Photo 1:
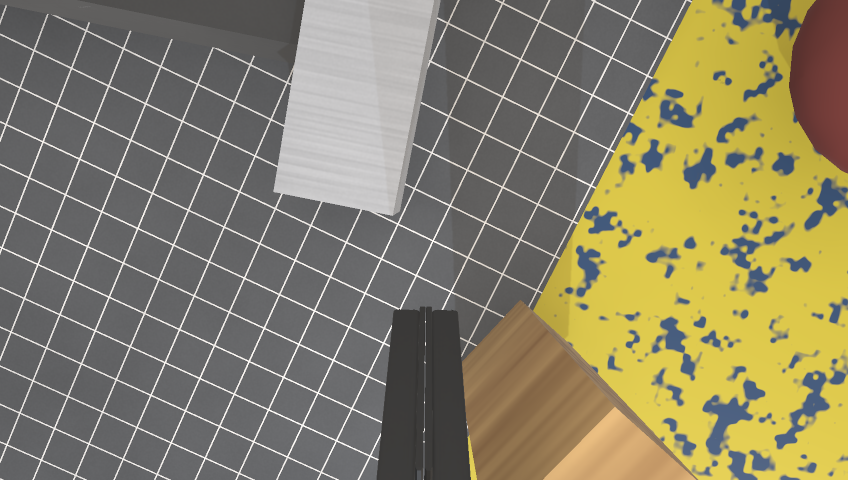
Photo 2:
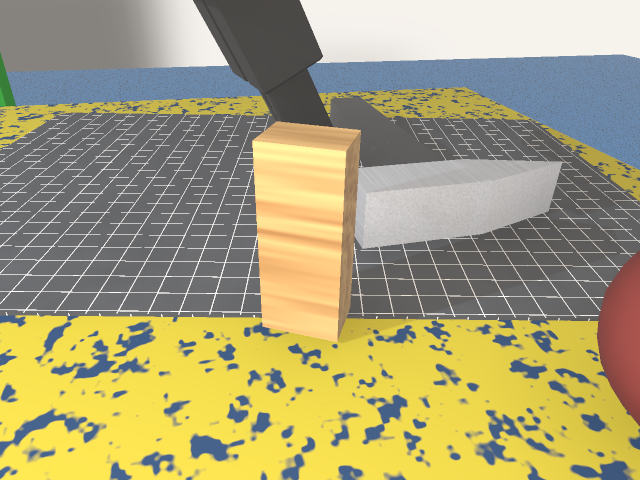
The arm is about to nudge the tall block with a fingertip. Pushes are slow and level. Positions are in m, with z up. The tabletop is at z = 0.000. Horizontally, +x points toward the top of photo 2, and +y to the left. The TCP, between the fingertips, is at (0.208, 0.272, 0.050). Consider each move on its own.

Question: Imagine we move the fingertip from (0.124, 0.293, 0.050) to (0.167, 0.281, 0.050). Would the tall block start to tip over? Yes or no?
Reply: Yes

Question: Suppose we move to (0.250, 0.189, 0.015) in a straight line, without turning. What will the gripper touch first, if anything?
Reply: The hammer

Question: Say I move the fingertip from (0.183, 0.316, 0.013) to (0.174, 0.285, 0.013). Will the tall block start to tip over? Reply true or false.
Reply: false

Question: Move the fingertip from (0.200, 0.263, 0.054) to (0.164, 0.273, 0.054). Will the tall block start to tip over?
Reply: Yes

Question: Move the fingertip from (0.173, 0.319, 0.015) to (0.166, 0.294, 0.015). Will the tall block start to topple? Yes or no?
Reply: No

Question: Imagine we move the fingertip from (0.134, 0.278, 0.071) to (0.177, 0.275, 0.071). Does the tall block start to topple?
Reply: Yes.
